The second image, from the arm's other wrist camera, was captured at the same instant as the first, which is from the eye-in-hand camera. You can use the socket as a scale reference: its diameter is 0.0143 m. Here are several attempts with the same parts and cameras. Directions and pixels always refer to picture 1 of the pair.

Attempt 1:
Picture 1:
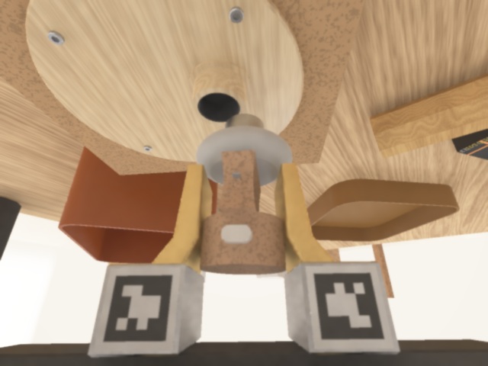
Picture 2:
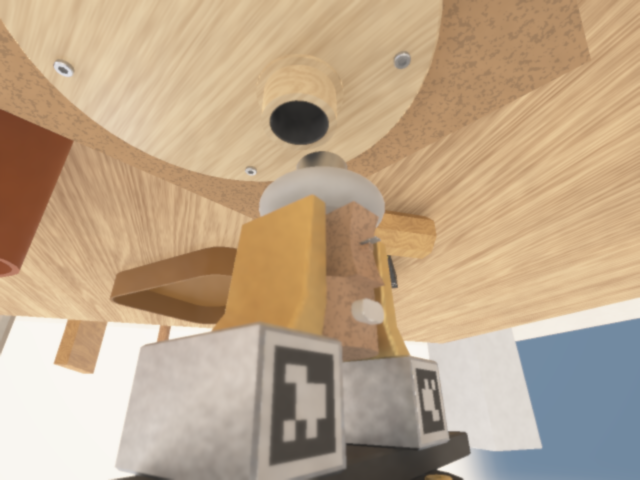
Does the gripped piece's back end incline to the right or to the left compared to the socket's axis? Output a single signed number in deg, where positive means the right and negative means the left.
-1
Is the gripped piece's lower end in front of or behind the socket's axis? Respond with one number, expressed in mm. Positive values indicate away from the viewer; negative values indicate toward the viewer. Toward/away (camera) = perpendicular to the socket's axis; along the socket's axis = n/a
-1

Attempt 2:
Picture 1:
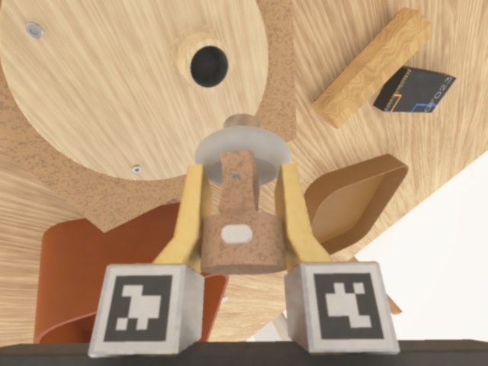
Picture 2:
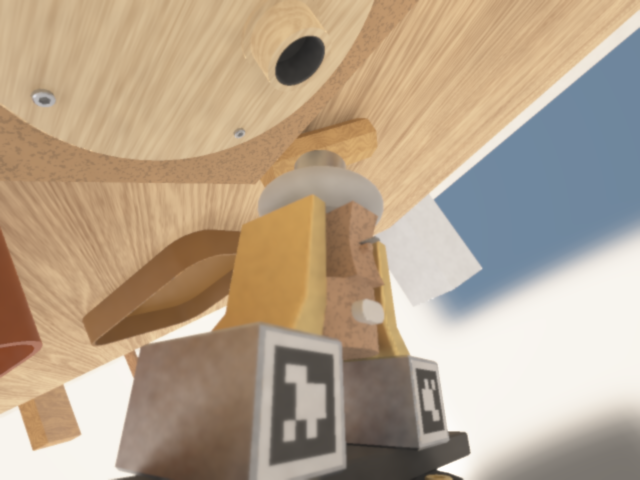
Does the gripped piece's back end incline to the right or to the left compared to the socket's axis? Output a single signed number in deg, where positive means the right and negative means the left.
-24
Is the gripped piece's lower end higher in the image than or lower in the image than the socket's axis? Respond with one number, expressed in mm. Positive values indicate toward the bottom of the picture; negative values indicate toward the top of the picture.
+11

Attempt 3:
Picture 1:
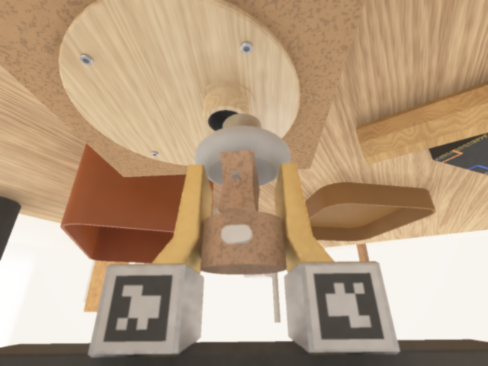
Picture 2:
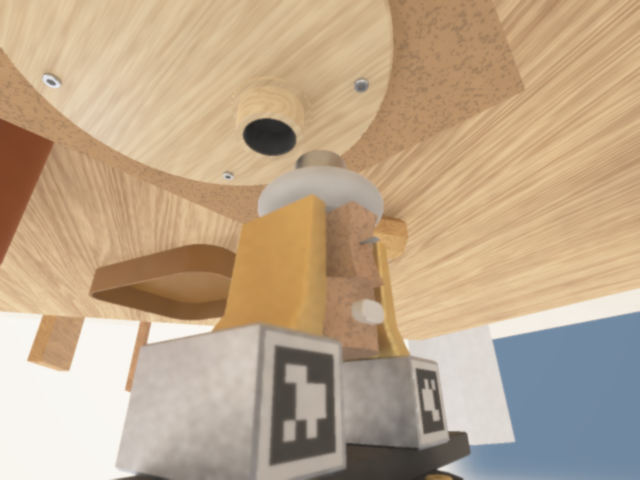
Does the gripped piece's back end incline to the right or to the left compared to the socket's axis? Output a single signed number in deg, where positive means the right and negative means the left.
0
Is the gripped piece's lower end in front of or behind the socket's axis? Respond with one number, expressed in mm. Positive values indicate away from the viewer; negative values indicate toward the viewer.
-13

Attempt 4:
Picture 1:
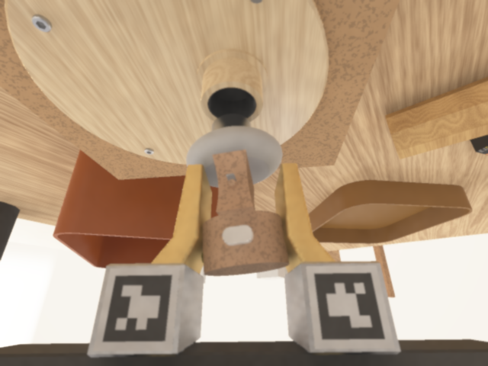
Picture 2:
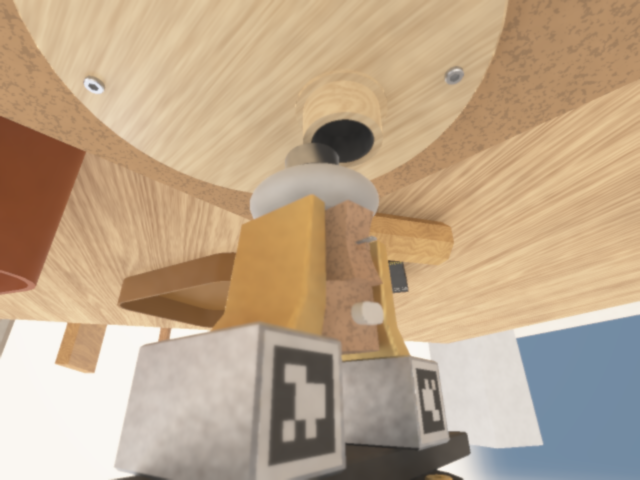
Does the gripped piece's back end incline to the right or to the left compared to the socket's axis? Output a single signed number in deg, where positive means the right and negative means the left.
+6
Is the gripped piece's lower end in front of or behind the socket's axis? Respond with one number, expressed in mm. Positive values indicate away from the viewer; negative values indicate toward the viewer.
+9
